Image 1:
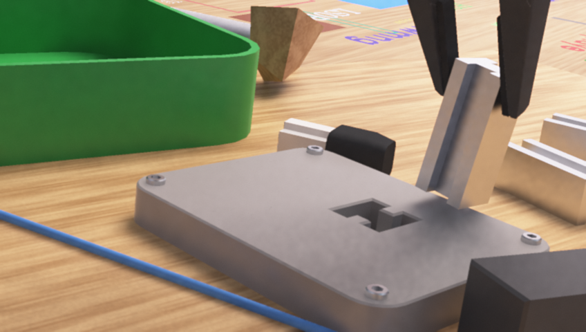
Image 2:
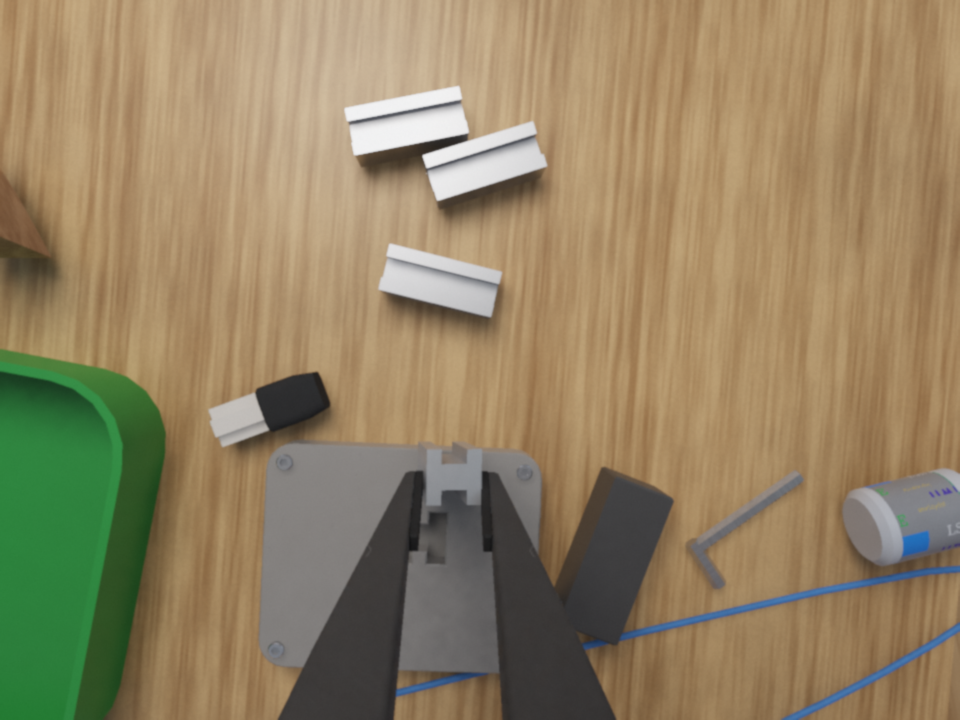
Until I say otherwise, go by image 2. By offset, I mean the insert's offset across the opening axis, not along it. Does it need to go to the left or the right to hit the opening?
left
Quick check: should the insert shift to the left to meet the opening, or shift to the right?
It should shift to the left.
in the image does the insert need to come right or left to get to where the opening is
left
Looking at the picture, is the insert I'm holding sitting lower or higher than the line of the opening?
higher
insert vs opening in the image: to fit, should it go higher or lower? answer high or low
low
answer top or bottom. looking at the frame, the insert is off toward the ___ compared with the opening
top
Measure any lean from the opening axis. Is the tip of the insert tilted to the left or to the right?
The tip is tilted to the left.
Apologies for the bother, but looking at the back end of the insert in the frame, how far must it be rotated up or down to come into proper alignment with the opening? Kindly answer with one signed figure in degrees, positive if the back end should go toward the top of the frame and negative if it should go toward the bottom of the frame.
-4°
